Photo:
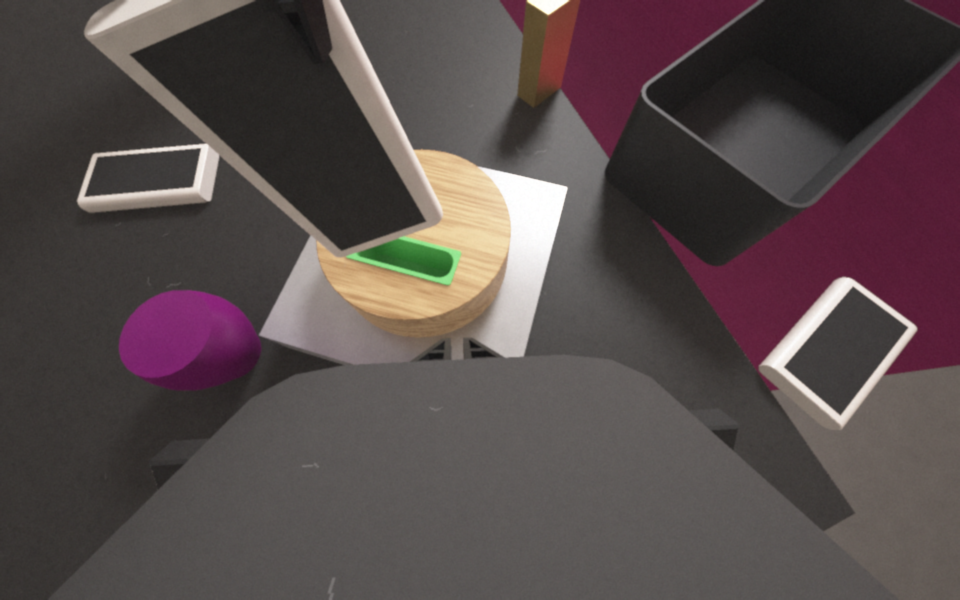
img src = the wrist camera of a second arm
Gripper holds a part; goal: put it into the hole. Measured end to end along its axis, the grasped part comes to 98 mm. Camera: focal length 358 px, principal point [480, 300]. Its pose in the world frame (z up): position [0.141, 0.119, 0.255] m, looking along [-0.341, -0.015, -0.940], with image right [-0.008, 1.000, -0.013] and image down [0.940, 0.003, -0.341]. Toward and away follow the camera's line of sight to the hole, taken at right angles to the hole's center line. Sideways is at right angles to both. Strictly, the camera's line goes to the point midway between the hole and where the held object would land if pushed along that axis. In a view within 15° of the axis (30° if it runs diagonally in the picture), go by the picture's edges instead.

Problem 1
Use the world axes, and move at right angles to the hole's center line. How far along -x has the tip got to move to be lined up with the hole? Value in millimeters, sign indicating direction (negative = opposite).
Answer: 5.6
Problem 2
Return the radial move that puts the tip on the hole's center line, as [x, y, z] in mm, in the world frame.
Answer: [-5.6, -0.2, 0.0]
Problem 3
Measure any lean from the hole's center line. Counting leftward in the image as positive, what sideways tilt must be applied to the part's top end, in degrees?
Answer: -9°
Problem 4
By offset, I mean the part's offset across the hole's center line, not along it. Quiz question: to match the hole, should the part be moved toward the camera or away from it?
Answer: Away from it
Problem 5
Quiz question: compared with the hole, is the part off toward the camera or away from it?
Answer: Toward it
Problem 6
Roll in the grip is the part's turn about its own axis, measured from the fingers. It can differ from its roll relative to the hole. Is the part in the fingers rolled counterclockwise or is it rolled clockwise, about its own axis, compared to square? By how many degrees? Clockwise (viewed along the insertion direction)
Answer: 31 degrees counterclockwise
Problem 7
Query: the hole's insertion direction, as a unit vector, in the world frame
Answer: [0.00, 0.00, -1.00]
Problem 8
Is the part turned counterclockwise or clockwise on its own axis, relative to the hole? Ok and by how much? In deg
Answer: 31 degrees counterclockwise
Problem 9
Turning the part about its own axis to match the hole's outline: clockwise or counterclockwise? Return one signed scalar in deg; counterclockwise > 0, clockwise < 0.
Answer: -31
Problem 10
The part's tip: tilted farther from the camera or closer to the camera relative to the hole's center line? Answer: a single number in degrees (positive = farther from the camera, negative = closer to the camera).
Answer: -9
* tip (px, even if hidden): [386, 230]
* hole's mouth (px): [403, 254]
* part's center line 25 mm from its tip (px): [358, 194]
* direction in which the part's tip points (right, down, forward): [0.21, 0.40, 0.89]
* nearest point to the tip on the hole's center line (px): [387, 219]
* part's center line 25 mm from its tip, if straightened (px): [370, 197]
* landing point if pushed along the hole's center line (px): [402, 263]
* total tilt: 12 degrees
